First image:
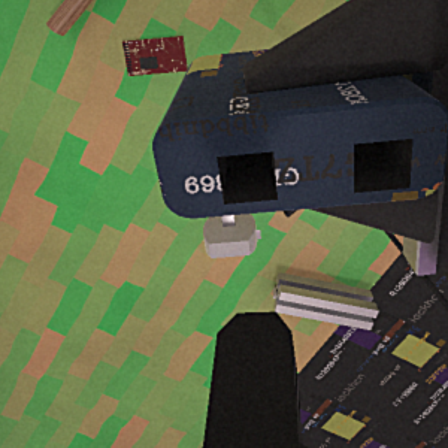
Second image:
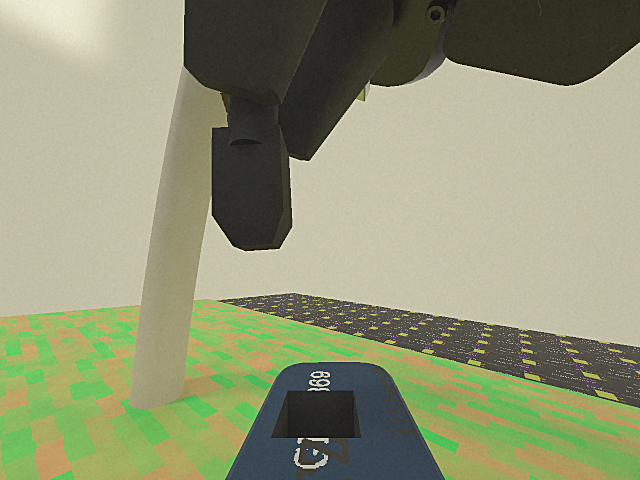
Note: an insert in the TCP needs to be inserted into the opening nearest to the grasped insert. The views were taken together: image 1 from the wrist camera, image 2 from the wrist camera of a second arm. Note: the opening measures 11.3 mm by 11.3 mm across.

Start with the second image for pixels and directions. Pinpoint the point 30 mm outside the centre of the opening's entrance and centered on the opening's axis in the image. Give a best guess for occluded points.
[318, 210]

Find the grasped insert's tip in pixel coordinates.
[258, 247]

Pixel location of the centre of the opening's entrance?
[318, 410]

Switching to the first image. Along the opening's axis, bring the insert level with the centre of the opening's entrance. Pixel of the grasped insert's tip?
[253, 216]

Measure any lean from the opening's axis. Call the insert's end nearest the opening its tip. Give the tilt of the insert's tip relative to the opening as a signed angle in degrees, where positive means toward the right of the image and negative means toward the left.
+4°

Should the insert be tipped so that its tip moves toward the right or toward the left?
Its tip should move toward the left.

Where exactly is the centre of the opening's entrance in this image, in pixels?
[248, 178]

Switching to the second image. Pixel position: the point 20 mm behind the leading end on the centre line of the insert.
[255, 131]

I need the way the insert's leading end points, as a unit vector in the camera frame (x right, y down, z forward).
[0.07, 0.98, -0.16]

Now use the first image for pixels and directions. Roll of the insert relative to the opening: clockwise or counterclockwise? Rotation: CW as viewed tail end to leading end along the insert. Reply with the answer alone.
counterclockwise

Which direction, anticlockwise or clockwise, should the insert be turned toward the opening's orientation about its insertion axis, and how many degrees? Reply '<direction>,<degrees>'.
clockwise,2

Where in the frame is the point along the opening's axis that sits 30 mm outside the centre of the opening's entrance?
[252, 315]

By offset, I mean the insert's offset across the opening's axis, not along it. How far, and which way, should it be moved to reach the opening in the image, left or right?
1 mm left

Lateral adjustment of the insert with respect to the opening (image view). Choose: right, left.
Left

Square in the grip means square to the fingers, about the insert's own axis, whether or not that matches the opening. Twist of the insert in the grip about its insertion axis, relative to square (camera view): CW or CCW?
CCW

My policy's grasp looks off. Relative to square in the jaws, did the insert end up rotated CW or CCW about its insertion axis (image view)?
CCW

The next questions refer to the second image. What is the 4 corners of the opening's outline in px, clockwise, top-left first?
[287, 390], [353, 390], [361, 437], [270, 437]

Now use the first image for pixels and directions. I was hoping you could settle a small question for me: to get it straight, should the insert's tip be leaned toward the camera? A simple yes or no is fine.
No

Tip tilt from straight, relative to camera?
4° toward the camera.

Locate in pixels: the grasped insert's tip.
[259, 324]

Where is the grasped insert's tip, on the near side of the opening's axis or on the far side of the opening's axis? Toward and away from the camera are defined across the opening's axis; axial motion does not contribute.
far side

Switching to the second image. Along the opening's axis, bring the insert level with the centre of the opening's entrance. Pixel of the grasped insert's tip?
[254, 411]

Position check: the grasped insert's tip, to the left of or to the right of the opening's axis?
left

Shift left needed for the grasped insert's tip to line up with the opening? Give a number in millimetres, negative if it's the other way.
-9
